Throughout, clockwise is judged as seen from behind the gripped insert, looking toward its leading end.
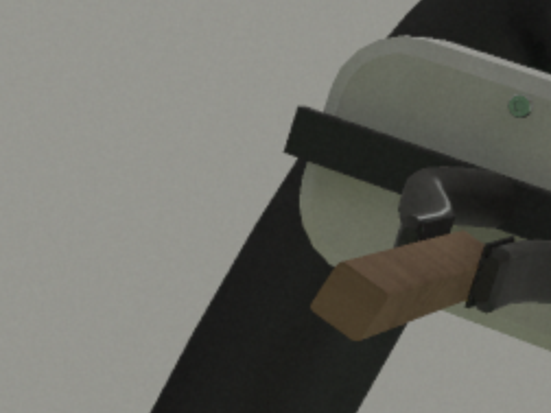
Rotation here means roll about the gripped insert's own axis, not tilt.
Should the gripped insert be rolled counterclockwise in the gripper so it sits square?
No

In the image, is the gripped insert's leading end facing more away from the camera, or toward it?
Toward
